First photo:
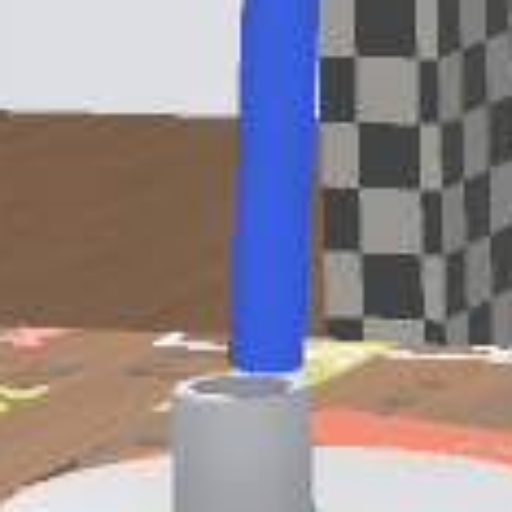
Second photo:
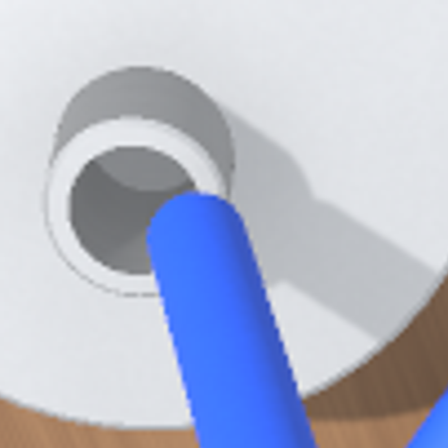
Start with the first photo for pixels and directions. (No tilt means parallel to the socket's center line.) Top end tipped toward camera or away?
toward

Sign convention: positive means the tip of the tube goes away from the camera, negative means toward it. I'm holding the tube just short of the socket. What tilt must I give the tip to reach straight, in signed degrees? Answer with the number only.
-8.9

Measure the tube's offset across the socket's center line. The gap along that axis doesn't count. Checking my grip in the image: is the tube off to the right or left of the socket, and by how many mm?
Right, 2 mm

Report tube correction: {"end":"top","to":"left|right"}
{"end":"top","to":"left"}

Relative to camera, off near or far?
Near

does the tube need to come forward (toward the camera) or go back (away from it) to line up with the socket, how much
back, 4 mm
